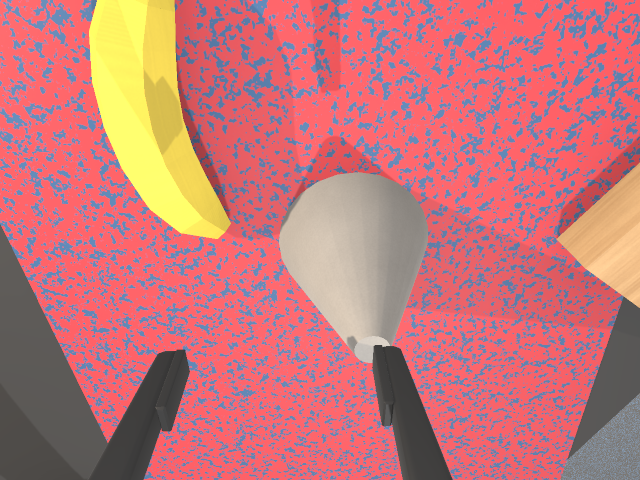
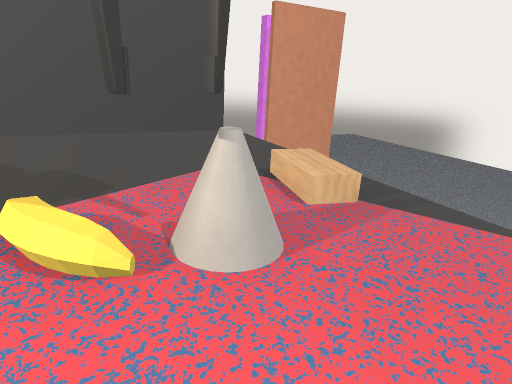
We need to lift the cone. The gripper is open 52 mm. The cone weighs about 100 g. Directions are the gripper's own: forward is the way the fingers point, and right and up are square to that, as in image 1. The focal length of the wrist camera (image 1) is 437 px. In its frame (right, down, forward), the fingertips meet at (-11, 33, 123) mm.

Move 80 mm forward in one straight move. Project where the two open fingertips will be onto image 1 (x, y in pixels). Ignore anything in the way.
(232, 225) and (349, 223)

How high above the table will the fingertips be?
9 mm

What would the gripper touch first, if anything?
The cone
